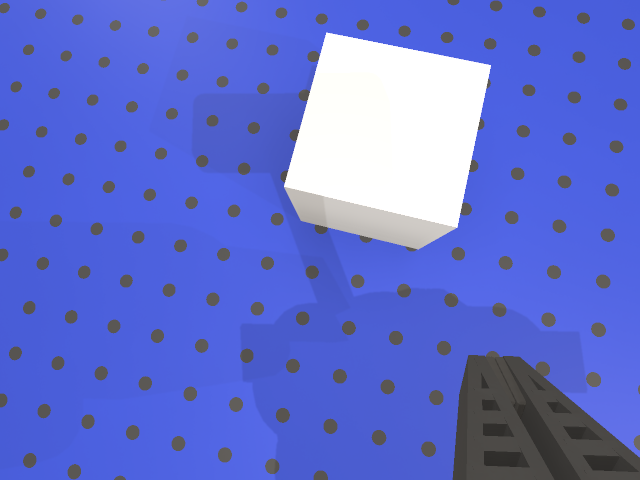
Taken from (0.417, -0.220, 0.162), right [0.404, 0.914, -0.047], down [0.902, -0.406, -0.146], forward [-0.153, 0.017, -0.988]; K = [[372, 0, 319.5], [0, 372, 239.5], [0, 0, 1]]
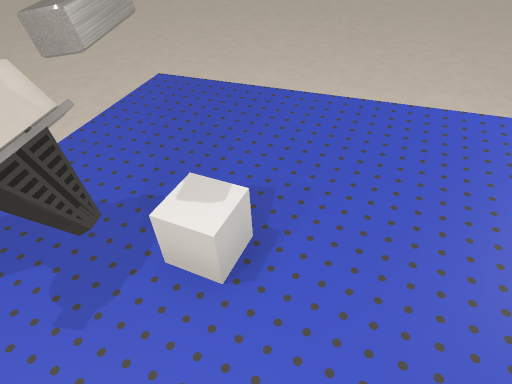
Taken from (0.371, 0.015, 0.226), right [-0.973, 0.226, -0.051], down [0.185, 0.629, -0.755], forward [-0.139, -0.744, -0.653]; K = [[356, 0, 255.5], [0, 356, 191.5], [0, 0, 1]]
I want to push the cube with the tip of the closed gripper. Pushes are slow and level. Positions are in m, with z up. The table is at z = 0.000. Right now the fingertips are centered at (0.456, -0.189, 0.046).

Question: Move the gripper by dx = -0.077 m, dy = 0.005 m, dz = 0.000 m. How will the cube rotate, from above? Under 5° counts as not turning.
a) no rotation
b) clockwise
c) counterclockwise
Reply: c

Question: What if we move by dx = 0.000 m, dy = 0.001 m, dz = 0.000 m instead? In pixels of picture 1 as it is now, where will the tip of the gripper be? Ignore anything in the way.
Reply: (490, 375)
